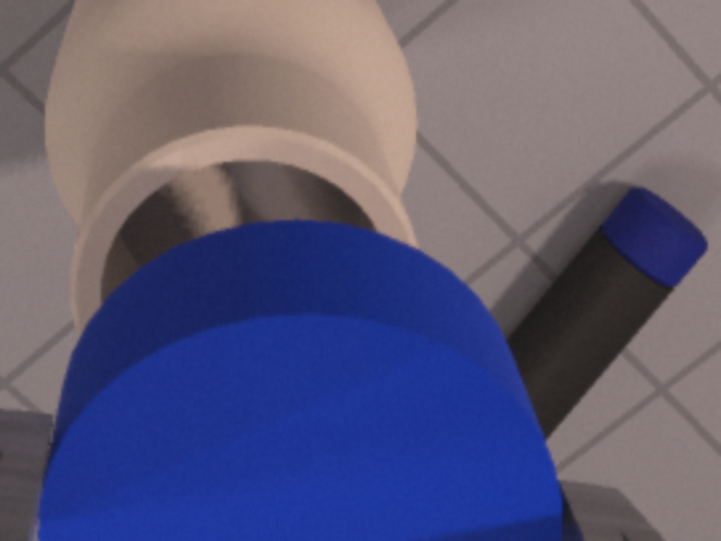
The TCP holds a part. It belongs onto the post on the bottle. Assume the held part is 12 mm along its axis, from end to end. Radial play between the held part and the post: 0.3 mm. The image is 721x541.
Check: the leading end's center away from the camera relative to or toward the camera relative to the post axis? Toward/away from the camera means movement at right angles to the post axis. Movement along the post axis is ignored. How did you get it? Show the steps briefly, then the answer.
Leading end at (289, 417), post at (246, 292)
Gap along the axis ≈ 12.8 mm
Pushed straight on, it lands at (277, 322)
Its miss has a component of 33.6 px away from the camera
Scale that way ≈ 8.98 px/mm
Offset = 33.6 / 8.98 = 3.7 mm
So: Away
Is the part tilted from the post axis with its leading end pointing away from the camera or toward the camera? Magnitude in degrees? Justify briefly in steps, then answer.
If it were straight, the part would be seen about 41° from end-on
It's seen about 43° from end-on
Its rear end leans 43 - 41 = 2° away from the camera, so its leading end points toward the camera
So: 2° toward
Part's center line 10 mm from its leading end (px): (298, 517)
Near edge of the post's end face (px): (228, 137)
